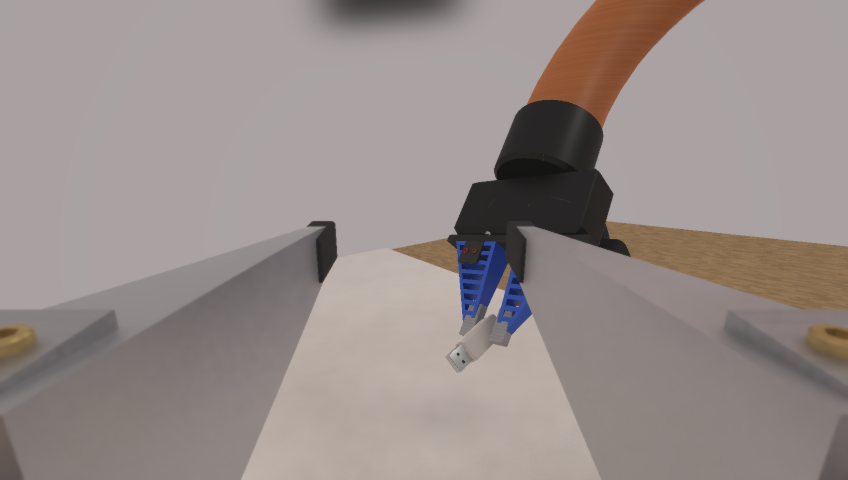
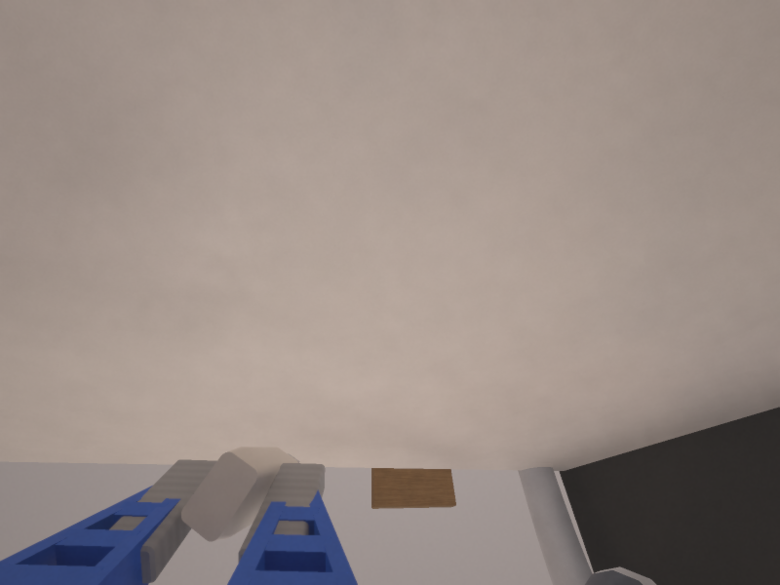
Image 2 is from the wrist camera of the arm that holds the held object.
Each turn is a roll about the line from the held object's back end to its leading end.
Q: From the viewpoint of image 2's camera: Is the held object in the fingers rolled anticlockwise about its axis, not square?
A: no
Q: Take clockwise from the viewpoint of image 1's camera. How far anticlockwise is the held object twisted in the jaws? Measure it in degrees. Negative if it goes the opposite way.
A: +28
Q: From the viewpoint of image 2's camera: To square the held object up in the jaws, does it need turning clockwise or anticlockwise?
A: anticlockwise
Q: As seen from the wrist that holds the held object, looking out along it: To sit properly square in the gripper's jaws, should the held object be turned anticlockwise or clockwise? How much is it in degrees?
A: anticlockwise, 28°
